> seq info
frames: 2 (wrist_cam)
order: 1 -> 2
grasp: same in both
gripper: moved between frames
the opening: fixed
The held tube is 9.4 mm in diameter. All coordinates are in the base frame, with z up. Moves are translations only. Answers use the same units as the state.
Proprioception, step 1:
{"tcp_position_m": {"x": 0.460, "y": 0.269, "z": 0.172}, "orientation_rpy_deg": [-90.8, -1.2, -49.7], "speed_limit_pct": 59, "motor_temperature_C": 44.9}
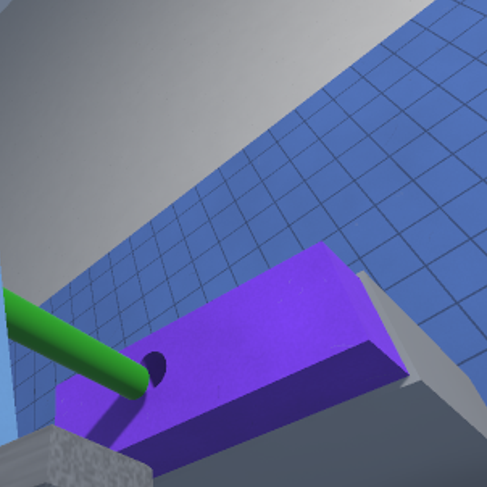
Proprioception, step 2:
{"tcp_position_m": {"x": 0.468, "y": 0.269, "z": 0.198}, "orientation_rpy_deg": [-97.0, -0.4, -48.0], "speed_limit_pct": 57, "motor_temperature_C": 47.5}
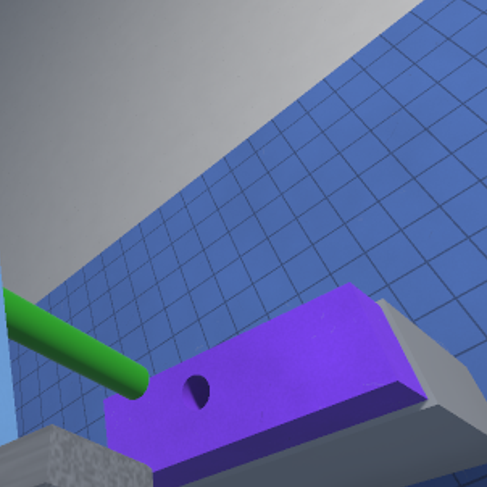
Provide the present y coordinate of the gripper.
0.269
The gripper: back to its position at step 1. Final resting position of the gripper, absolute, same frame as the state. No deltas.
{"x": 0.460, "y": 0.269, "z": 0.172}
